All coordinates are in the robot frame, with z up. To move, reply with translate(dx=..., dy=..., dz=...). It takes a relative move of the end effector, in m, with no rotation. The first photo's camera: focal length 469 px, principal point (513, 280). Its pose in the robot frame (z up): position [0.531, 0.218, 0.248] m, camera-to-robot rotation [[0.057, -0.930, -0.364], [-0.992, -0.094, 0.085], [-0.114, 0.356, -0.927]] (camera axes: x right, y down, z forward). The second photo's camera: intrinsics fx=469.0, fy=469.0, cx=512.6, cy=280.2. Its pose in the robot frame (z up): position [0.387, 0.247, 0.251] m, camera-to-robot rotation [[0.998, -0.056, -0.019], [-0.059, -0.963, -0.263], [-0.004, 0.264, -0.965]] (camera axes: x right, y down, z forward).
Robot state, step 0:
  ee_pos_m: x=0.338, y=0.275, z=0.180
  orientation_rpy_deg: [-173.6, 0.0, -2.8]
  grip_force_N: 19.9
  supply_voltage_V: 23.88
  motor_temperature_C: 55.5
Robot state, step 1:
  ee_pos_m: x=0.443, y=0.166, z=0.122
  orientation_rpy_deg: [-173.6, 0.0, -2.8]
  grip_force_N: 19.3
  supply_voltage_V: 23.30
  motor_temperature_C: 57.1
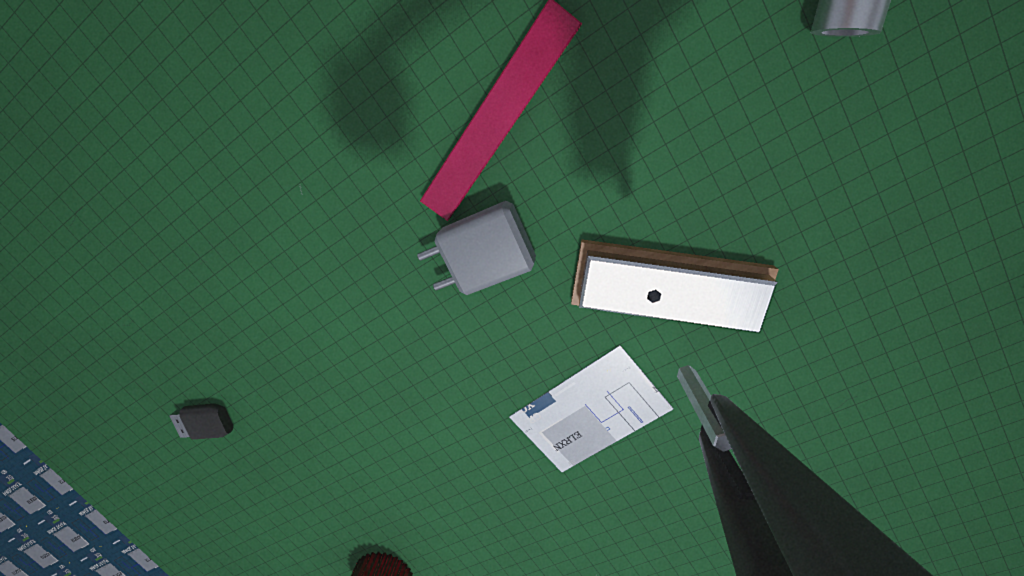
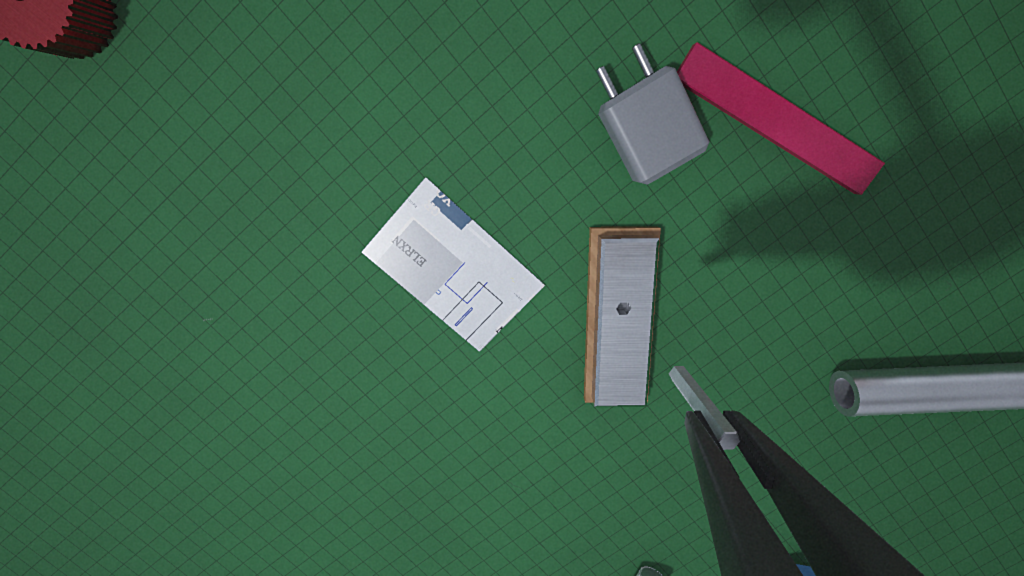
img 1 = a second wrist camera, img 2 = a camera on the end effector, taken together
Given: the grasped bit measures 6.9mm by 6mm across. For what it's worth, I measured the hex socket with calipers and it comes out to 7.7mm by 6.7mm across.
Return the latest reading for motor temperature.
57.1 C
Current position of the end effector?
x=0.443, y=0.166, z=0.122
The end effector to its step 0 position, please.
translate(dx=-0.105, dy=0.109, dz=0.058)
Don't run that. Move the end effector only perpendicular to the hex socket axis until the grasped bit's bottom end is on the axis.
translate(dx=-0.002, dy=-0.002, dz=0.000)
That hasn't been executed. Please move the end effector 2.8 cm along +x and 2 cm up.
translate(dx=0.028, dy=0.000, dz=0.020)
